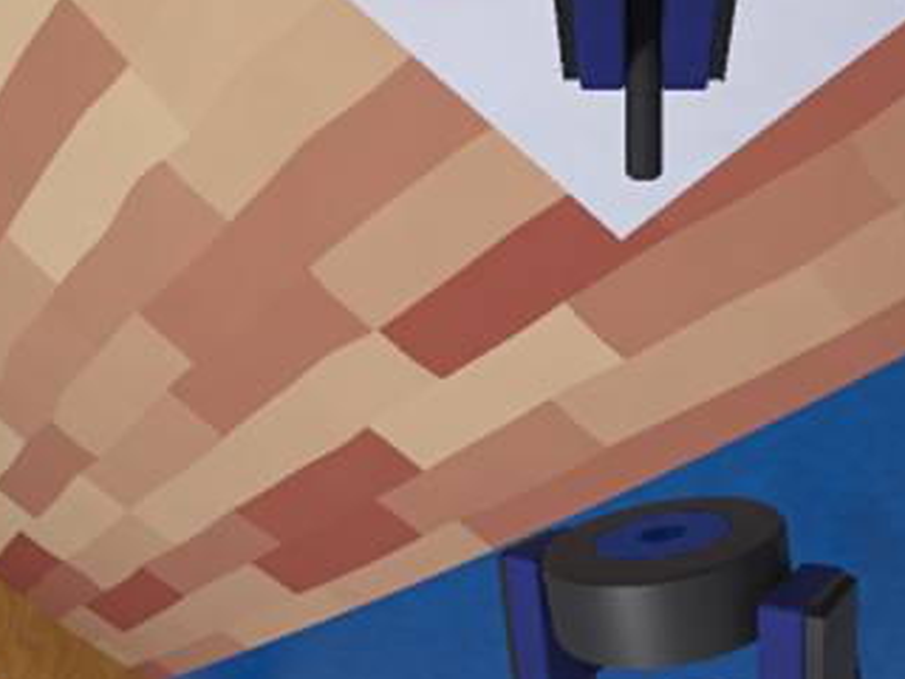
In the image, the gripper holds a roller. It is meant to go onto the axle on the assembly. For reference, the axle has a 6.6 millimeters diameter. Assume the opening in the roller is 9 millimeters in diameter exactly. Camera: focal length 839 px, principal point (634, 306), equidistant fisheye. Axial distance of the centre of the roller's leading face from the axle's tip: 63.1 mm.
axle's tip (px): (644, 178)
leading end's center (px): (661, 533)
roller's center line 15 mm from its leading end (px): (674, 608)
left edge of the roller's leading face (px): (541, 551)
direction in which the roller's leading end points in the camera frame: [-0.17, -0.98, -0.05]
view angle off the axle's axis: 80°
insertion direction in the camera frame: [0.00, -1.00, 0.02]
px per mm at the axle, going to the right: 5.7
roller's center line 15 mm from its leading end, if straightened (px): (661, 611)
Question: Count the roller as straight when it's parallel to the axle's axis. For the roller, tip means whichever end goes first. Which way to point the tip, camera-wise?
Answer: Away from the camera.
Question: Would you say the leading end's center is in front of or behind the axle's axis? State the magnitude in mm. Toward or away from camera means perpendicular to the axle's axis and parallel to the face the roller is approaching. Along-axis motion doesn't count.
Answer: Unclear from this view: probably between 4.0 mm in front and 8.0 mm behind. A closer look or another angle would help.
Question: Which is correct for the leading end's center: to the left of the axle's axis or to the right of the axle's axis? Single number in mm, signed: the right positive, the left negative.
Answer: 3.2
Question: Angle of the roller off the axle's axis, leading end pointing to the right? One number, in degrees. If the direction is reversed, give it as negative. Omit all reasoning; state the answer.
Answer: -10
